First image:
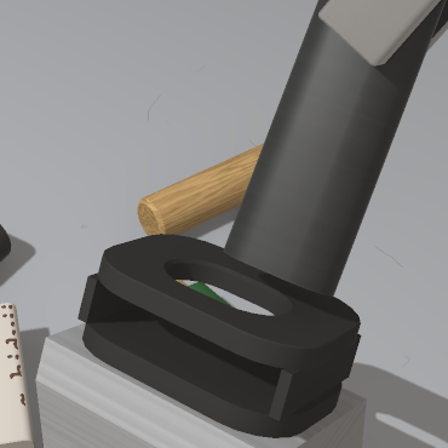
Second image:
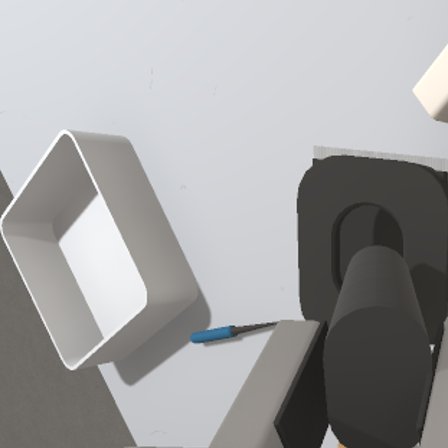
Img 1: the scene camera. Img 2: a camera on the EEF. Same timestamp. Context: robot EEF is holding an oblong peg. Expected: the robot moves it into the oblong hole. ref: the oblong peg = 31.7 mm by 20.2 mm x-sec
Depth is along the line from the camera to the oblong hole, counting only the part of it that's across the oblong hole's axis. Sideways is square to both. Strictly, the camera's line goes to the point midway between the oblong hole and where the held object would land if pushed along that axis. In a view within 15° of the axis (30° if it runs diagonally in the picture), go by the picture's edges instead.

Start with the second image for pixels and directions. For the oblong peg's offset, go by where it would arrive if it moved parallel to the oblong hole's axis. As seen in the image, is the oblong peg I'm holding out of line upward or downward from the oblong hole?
downward
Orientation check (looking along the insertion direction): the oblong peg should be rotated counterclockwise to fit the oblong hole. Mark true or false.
False
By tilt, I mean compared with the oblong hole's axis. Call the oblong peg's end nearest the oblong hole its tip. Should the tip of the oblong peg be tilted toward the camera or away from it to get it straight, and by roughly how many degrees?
Toward the camera, 11°
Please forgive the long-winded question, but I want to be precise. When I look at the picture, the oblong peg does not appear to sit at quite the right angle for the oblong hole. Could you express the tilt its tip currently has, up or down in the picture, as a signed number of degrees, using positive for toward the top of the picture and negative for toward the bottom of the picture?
+8°
